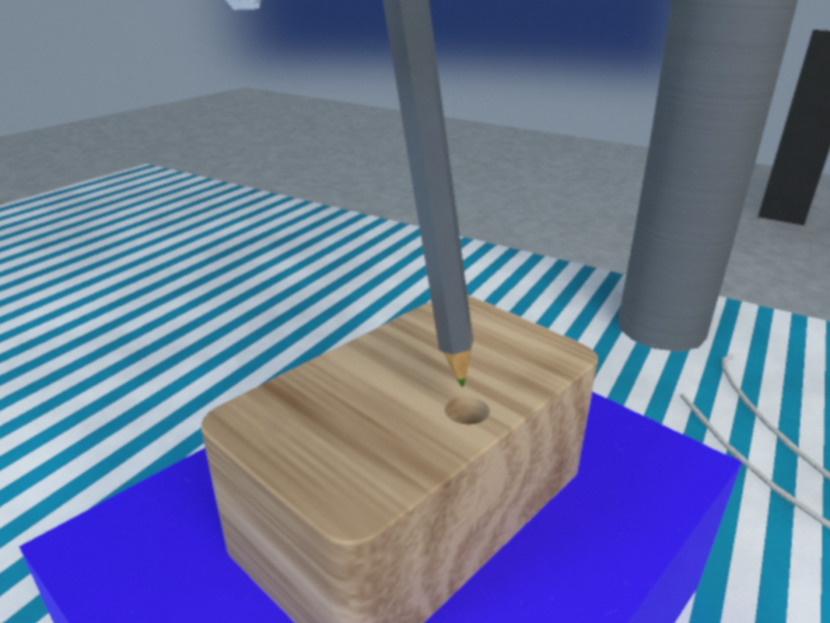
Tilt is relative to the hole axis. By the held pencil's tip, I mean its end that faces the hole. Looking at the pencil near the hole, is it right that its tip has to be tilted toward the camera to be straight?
No
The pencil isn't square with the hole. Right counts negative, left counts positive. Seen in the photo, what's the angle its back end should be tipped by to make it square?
-10°
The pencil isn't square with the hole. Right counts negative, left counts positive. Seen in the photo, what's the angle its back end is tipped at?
10°
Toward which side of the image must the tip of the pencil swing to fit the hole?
Left
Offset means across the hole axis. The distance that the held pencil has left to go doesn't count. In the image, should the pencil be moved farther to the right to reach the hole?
Yes
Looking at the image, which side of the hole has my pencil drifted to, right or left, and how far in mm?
Left, 1.7 mm
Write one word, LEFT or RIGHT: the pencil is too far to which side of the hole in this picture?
LEFT
